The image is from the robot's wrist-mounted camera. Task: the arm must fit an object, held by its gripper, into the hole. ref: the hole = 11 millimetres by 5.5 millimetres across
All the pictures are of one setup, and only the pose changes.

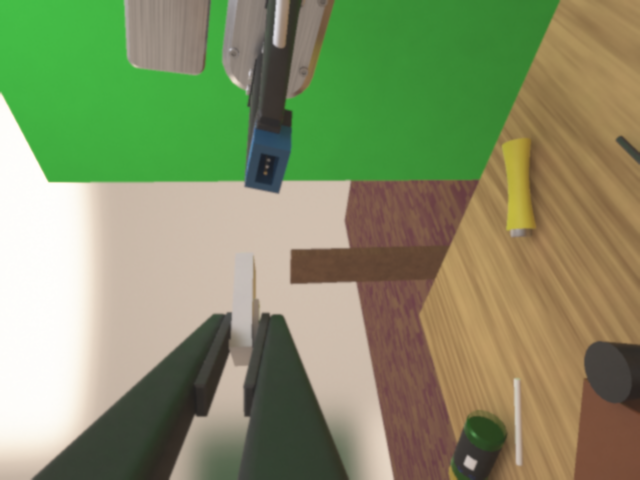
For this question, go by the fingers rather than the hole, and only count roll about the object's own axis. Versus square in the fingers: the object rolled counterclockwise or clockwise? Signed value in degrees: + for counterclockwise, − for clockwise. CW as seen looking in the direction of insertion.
0
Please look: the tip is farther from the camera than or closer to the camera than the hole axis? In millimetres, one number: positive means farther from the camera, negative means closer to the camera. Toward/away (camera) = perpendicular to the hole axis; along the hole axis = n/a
17.7
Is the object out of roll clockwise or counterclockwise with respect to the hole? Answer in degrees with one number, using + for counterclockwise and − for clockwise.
14
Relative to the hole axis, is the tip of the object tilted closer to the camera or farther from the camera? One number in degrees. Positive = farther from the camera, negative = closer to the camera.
-5
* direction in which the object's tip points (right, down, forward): [-0.07, -0.79, 0.61]

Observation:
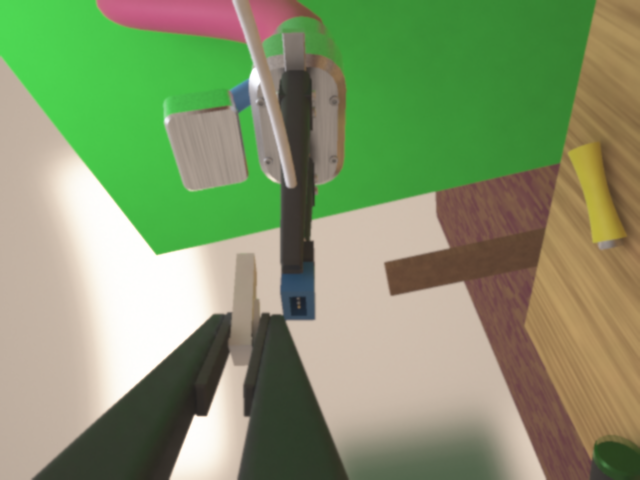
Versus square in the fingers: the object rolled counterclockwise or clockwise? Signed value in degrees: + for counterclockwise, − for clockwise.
0
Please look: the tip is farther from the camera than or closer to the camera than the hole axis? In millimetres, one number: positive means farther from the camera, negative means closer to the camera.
-20.8
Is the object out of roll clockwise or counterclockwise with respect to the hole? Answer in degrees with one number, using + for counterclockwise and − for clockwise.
-3
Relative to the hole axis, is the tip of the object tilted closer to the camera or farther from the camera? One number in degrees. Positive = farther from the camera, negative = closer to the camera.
-4
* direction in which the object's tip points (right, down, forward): [-0.06, -0.77, 0.63]
